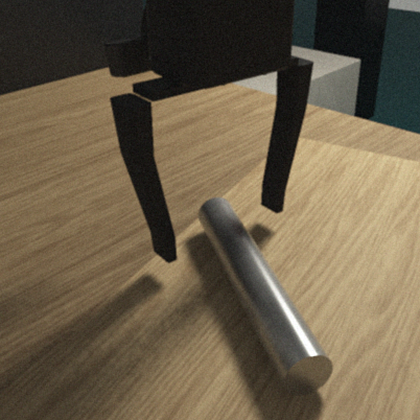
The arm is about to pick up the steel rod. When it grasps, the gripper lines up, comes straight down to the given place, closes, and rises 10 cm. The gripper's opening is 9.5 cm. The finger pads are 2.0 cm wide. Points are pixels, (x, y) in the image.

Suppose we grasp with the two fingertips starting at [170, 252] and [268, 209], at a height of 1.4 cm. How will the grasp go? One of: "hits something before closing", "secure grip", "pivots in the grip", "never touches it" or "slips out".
pivots in the grip
